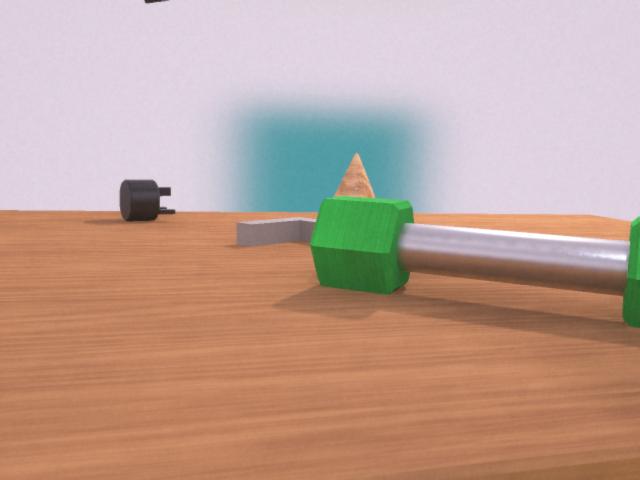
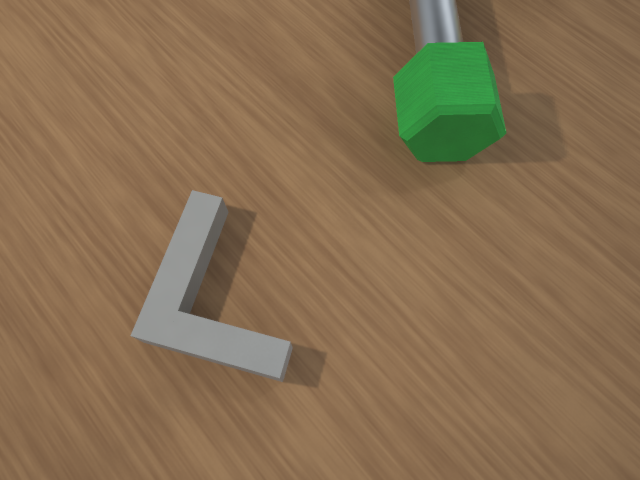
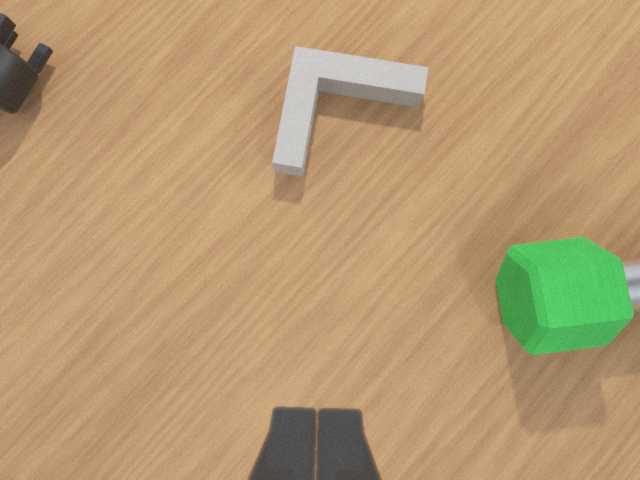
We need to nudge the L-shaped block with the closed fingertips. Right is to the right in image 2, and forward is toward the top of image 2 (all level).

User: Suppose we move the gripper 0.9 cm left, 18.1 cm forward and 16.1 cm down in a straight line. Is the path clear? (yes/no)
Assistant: no
